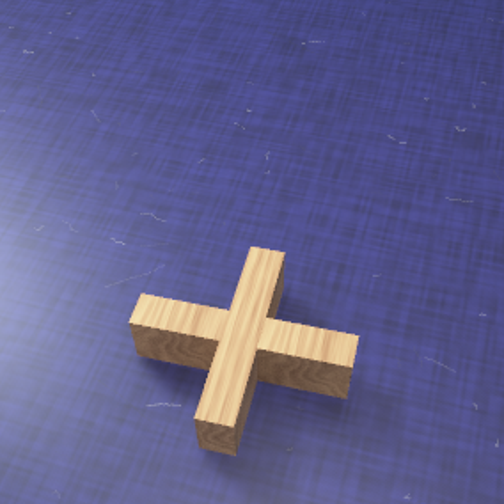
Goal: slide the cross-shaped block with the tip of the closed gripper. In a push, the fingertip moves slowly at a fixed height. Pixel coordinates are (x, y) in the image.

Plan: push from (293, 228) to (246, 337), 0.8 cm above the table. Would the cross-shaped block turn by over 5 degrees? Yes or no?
No

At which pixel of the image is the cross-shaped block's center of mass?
(243, 346)
